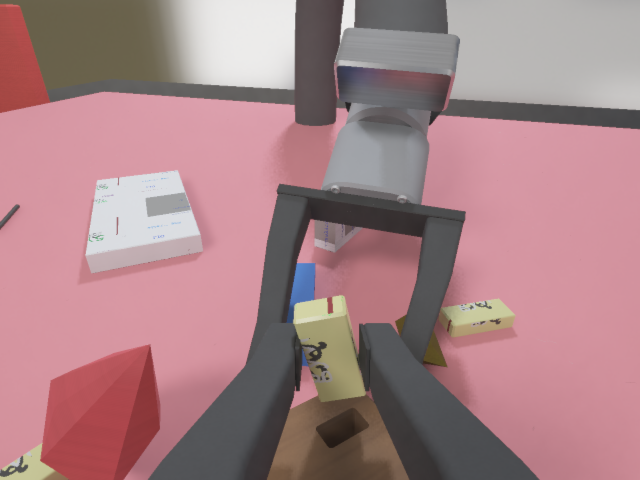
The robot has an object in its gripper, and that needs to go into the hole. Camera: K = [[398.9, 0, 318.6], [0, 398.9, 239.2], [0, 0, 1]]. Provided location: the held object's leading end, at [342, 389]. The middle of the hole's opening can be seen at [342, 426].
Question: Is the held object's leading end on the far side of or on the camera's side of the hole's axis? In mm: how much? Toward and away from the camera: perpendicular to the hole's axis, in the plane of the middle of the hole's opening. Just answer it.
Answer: far side, 4.7 mm
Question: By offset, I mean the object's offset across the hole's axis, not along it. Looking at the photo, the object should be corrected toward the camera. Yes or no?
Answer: Yes
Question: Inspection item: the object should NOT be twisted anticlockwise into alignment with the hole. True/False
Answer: False
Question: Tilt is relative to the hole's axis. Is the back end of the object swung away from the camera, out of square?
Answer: No
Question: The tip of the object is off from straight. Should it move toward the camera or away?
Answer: toward
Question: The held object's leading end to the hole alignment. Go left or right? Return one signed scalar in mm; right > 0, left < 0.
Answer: -0.4
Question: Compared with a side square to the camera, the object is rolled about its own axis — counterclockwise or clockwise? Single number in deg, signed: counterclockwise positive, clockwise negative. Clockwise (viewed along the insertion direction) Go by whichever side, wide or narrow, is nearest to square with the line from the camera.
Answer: -10
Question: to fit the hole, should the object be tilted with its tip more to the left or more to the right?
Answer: left
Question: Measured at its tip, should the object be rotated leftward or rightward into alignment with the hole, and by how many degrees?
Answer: Leftward, 10°
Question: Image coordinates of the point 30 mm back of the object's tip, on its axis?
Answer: [324, 325]
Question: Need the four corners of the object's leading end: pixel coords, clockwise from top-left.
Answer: [322, 383], [361, 377], [363, 395], [323, 401]
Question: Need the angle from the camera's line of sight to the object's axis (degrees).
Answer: 39°
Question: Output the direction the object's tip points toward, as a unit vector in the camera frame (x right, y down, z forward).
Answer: [0.22, 0.83, 0.51]
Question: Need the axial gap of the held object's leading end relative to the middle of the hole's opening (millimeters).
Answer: 12.5 mm
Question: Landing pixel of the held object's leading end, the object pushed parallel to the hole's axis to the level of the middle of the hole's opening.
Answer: [343, 415]
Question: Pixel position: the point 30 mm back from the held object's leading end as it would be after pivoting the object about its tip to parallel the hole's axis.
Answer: [341, 317]
